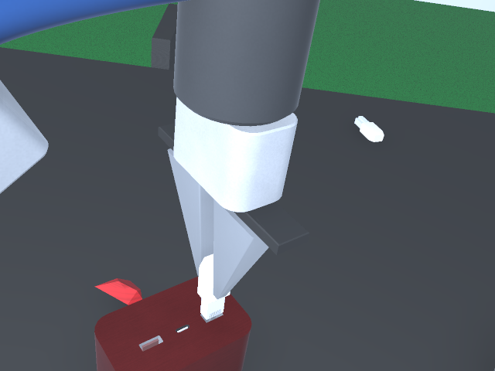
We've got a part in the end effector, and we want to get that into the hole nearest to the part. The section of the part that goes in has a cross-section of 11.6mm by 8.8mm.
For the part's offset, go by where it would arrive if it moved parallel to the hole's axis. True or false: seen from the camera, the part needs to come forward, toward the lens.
False

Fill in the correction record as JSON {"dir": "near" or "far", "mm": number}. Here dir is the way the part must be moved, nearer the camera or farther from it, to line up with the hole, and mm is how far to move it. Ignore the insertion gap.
{"dir": "far", "mm": 2.4}

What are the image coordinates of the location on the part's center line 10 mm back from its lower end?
(213, 300)

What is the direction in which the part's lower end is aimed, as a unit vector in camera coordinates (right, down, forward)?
[-0.11, 0.84, 0.53]

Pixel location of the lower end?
(211, 312)

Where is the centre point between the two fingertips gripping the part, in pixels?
(211, 286)

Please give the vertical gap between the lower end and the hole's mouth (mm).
4.7 mm

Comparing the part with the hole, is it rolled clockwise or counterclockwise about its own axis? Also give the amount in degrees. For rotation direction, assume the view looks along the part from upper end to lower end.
0°

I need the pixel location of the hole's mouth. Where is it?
(211, 314)

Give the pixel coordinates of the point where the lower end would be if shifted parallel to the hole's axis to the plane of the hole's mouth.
(211, 317)

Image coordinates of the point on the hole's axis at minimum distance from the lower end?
(212, 309)

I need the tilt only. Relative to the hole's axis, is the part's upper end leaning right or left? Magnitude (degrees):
Left, 1°

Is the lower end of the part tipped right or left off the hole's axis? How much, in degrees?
Right, 1°
